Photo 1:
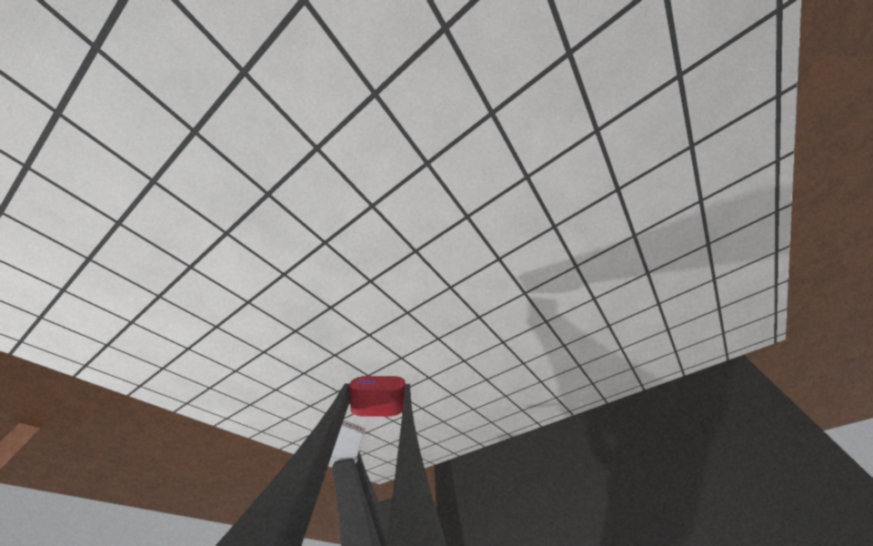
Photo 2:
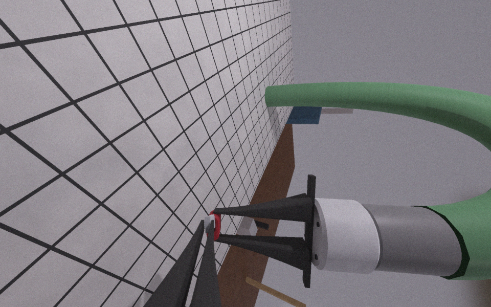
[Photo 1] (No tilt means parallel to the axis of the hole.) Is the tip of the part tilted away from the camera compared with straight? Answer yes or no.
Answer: no

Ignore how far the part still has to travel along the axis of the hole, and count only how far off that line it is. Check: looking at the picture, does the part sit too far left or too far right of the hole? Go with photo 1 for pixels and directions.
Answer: Too far left

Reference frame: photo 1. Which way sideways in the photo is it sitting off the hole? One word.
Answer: left

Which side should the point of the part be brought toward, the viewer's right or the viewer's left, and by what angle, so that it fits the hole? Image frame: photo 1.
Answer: The viewer's left, 16°

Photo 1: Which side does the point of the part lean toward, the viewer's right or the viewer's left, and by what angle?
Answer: The viewer's right, 16°
